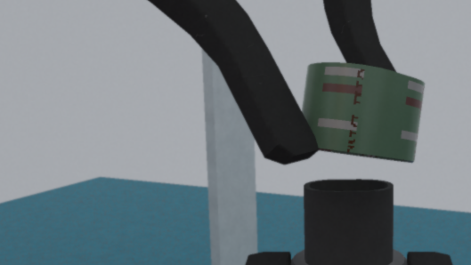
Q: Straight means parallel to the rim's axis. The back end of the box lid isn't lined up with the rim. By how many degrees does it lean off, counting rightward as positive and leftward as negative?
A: +7.8°
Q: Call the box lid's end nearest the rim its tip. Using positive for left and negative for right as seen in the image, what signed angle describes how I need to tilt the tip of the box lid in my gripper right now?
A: -7.8°
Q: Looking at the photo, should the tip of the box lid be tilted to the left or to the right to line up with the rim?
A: To the right.
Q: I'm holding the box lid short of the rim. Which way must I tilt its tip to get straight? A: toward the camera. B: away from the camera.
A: B
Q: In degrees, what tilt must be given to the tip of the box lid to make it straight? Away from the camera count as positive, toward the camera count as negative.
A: +7.4°
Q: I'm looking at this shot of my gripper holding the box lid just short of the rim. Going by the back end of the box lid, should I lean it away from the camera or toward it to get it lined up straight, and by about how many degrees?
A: Toward the camera, 7.4°
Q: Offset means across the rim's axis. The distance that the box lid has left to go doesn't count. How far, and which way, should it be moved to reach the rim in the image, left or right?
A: 1.4 mm left
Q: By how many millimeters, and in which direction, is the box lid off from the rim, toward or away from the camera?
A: 10.6 mm toward the camera
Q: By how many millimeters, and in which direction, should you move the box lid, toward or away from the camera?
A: 10.6 mm away from the camera
